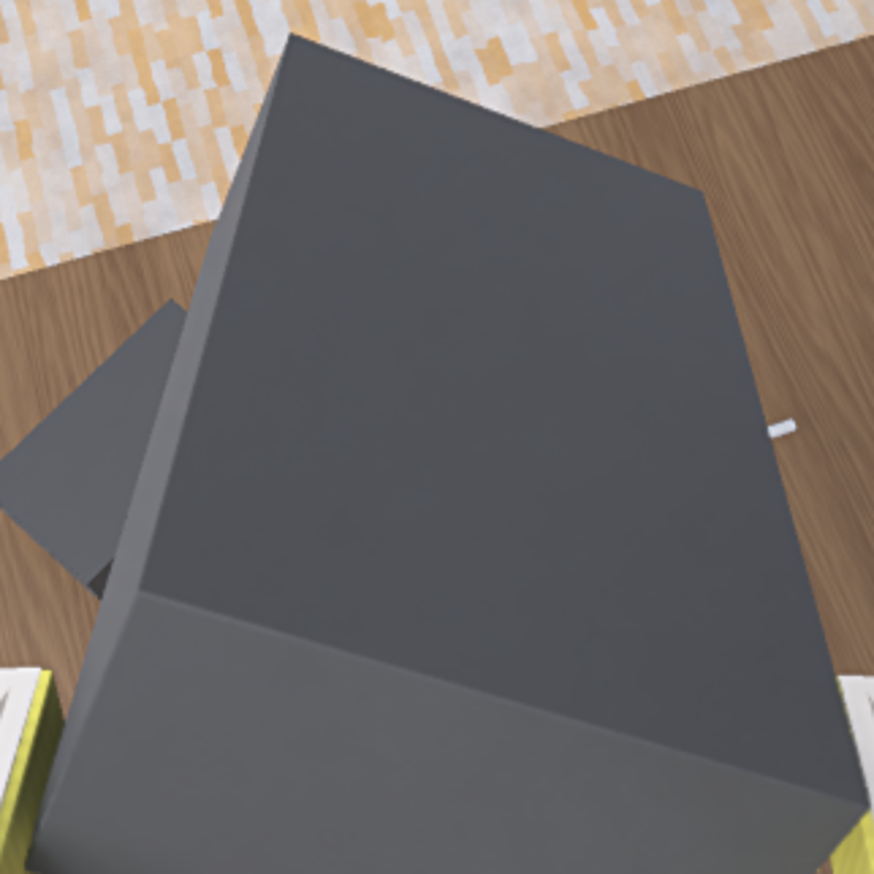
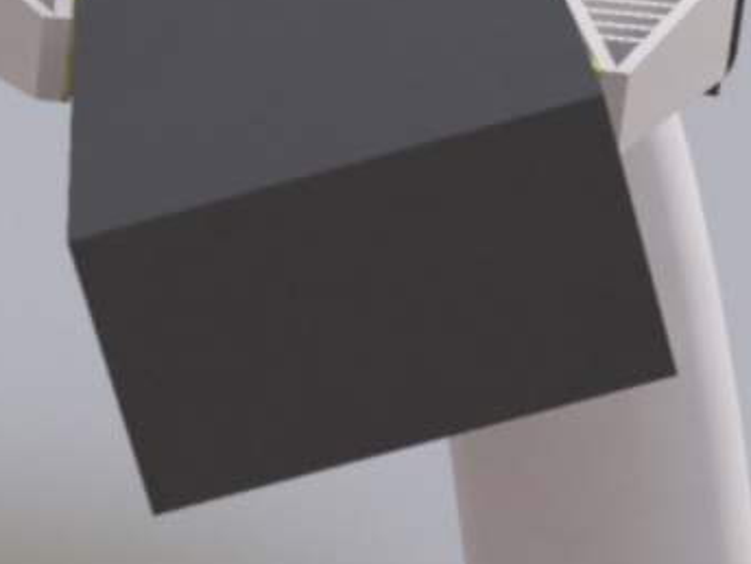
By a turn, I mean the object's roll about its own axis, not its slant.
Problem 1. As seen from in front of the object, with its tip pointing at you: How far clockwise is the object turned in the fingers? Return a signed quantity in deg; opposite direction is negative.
-22
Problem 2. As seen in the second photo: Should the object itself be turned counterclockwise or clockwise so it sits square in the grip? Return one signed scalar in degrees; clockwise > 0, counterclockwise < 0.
22
